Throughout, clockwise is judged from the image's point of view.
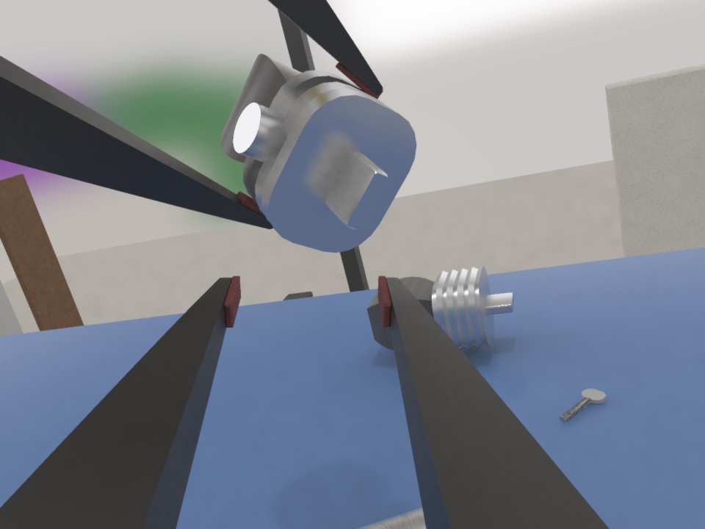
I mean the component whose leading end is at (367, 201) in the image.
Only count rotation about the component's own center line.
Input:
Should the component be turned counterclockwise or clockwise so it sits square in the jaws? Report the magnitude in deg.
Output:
Clockwise, 11.4 degrees
